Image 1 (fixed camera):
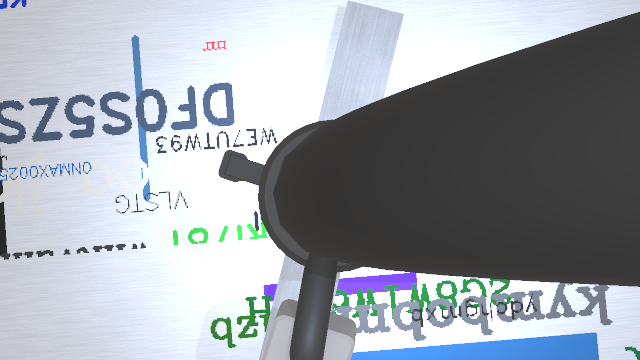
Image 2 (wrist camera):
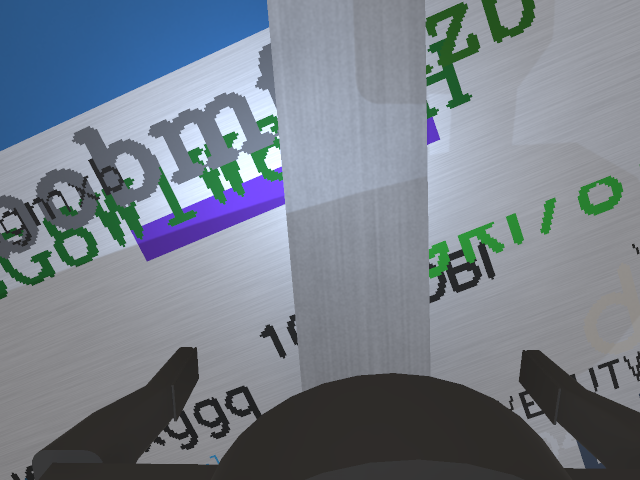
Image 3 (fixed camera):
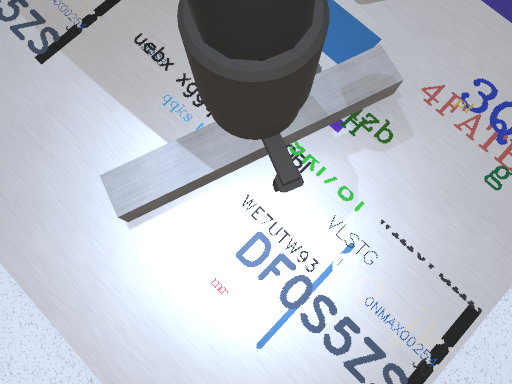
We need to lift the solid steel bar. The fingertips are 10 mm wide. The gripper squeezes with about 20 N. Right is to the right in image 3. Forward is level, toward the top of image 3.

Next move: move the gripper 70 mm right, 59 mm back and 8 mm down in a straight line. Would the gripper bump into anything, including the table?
Yes.
